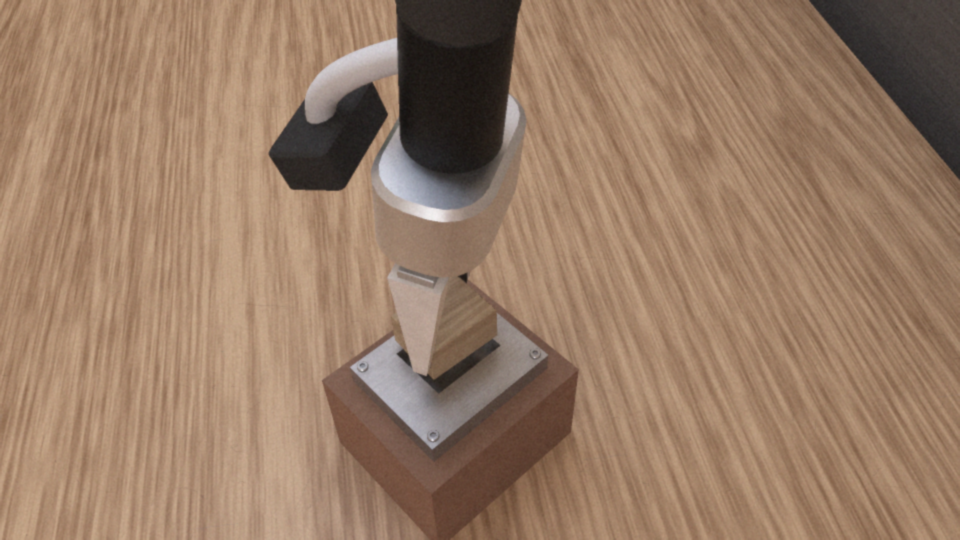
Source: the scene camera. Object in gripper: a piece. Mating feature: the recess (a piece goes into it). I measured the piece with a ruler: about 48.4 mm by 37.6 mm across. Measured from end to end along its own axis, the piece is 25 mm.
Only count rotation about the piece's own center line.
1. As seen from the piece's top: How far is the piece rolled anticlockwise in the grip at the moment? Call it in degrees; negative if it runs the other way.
-31
